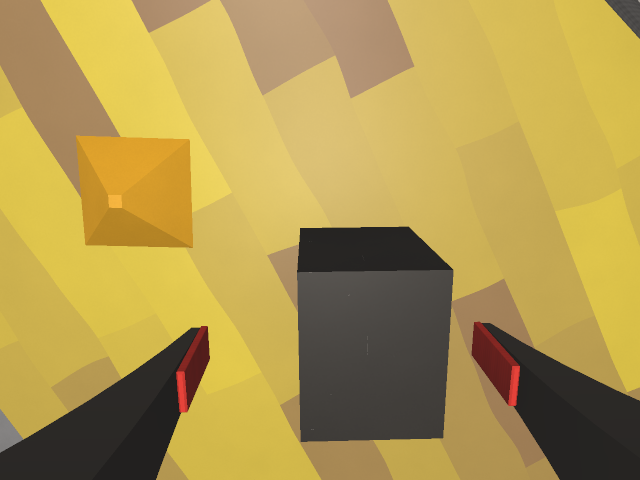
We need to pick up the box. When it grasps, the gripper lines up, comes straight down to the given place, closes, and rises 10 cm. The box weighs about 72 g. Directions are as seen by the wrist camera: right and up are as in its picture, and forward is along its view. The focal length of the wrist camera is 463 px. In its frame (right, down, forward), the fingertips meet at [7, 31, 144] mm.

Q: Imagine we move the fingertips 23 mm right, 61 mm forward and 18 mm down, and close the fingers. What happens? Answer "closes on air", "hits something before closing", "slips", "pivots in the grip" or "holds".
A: holds

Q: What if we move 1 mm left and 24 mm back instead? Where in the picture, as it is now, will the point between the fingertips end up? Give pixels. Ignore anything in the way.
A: [342, 359]

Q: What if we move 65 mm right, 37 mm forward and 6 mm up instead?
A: [502, 303]

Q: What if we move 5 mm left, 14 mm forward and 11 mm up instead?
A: [324, 300]

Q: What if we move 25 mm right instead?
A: [420, 340]

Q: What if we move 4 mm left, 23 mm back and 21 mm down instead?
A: [331, 439]

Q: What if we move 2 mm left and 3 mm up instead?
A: [334, 330]

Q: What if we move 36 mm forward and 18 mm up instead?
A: [337, 273]

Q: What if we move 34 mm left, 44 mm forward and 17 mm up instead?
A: [252, 275]
